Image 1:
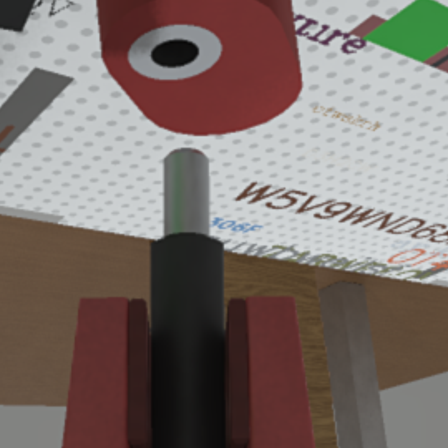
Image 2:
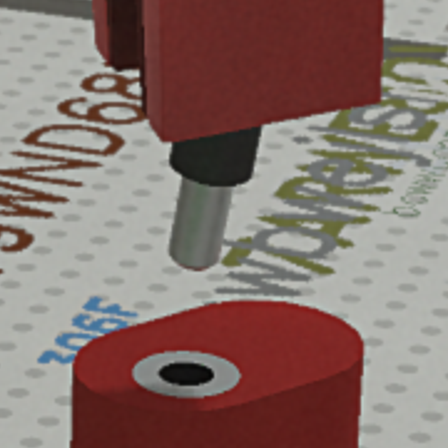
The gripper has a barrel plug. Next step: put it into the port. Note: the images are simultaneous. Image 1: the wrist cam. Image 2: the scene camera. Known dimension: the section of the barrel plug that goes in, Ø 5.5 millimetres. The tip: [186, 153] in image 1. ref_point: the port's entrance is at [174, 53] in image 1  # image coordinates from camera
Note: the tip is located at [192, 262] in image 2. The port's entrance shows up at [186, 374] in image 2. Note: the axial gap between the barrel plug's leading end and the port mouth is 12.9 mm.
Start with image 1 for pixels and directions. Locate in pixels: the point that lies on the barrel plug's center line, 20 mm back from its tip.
[187, 320]

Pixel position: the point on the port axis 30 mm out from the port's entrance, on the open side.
[201, 291]

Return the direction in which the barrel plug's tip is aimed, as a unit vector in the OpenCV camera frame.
[-0.01, -1.00, 0.03]

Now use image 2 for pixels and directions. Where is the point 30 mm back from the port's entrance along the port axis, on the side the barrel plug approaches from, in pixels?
[196, 107]

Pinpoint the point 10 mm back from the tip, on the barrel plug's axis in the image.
[208, 176]

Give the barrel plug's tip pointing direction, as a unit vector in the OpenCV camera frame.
[-0.15, 0.87, 0.46]

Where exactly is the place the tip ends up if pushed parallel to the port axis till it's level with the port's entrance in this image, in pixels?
[187, 374]

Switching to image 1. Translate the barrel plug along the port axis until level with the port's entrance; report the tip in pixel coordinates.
[175, 54]

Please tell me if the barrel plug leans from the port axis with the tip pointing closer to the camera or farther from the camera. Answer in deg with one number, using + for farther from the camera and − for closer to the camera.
-6.3

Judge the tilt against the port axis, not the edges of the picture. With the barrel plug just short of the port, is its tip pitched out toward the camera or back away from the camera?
Out toward the camera
